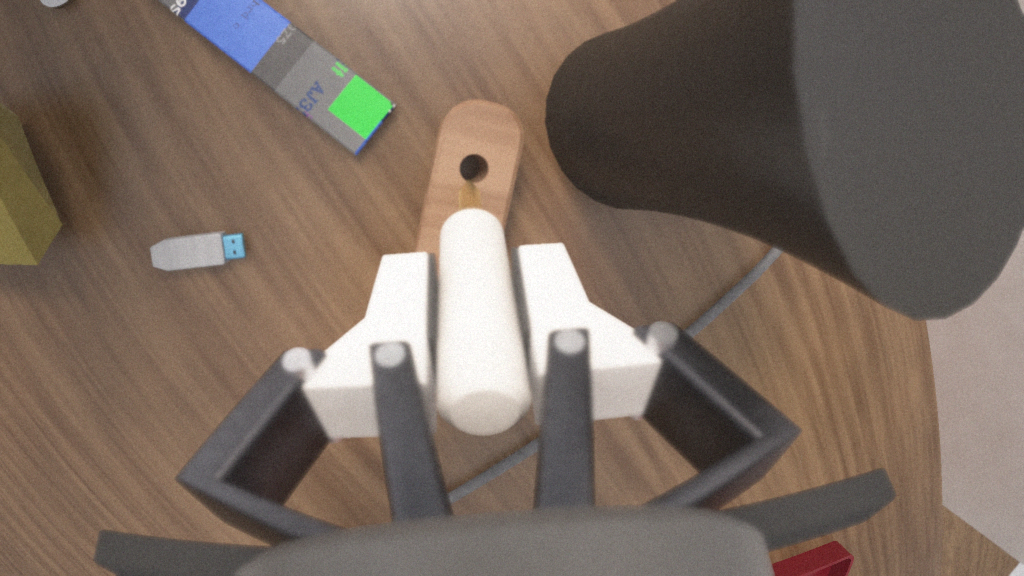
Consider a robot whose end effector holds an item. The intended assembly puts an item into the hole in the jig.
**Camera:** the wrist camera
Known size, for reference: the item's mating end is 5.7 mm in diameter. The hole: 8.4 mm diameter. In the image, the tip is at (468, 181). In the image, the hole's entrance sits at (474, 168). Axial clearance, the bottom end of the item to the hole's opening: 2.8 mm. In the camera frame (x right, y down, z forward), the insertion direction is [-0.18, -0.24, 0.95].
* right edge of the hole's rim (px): (488, 168)
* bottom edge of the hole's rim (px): (474, 183)
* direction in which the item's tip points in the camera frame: [-0.10, -0.58, 0.81]
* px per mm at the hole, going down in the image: 3.5
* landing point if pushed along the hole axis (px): (467, 180)

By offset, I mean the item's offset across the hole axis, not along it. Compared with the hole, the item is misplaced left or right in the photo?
Left

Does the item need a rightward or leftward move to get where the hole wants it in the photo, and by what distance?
Rightward, 1.9 mm

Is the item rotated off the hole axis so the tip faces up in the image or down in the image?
up

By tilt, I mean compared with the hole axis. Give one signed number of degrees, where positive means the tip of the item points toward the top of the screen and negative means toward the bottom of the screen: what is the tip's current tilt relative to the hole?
21.5

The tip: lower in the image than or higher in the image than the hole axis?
lower
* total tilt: 21.9°
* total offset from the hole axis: 3.9 mm
